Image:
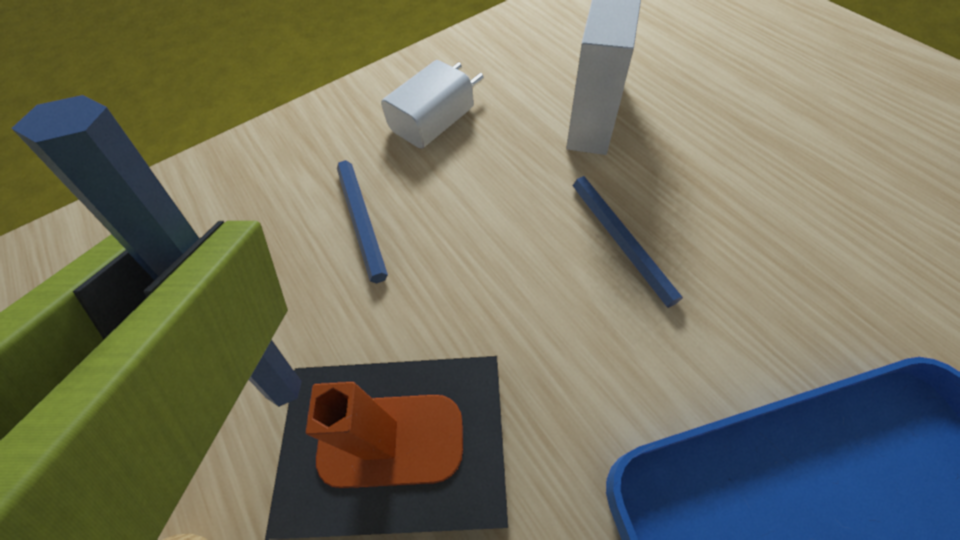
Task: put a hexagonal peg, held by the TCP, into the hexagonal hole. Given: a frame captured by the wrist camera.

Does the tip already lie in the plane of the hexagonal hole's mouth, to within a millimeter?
no

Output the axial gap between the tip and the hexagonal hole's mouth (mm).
9 mm

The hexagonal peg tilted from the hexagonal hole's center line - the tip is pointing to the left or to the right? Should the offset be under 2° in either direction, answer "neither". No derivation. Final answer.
left

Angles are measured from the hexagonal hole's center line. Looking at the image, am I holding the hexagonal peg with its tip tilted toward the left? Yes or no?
Yes

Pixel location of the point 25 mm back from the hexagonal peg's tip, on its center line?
(248,346)

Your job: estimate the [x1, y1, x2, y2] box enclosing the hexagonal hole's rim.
[312, 389, 347, 426]

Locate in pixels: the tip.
(283,389)

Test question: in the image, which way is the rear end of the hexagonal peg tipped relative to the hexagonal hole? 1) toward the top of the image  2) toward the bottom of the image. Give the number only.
1

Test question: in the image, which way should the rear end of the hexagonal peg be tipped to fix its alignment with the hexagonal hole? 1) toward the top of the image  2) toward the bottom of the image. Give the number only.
2

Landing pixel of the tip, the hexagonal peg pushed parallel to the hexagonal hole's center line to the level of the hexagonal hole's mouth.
(297,398)

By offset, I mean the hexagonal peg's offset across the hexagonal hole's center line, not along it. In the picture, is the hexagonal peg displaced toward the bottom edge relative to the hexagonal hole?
No

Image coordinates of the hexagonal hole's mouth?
(330,407)
